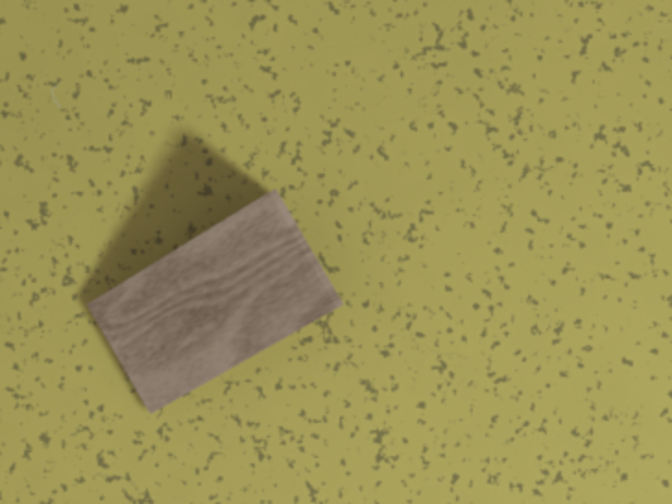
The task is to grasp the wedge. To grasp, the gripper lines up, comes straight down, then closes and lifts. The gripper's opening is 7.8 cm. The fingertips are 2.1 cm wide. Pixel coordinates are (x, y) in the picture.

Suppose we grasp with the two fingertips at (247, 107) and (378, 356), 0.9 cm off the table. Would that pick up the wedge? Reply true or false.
true
